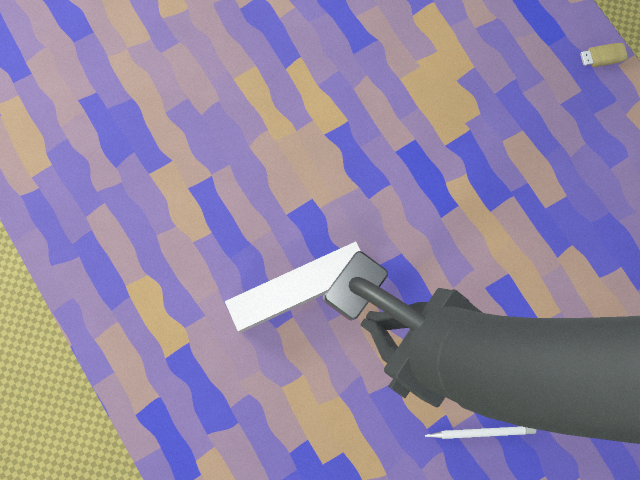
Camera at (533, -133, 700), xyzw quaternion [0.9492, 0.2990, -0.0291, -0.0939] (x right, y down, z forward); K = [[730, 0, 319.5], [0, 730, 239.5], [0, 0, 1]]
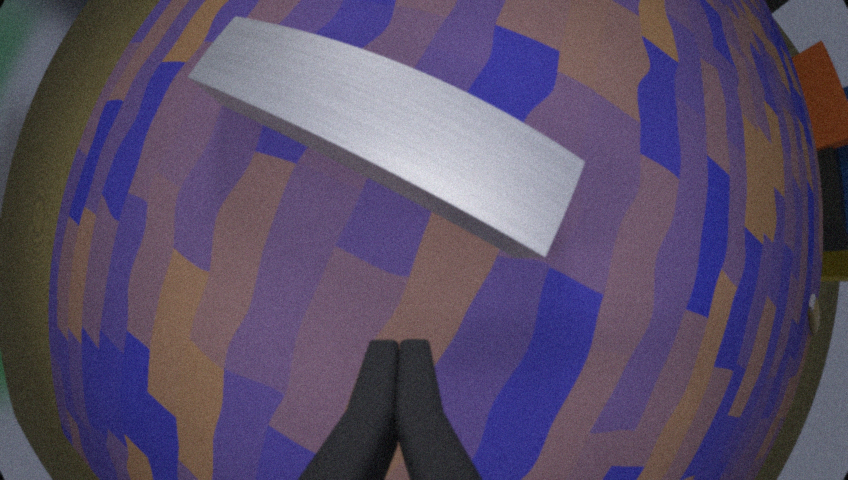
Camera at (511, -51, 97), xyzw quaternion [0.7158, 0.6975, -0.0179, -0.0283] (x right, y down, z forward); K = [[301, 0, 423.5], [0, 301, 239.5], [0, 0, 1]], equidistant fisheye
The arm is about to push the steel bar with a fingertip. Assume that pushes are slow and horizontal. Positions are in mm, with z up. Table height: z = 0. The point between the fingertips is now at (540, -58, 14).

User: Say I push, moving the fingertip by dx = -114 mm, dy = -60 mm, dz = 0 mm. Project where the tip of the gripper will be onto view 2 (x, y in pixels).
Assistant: (249, 45)

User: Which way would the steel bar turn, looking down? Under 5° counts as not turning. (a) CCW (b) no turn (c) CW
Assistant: c

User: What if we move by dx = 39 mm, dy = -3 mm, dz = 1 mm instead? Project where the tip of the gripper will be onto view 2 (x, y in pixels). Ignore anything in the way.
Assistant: (398, 469)
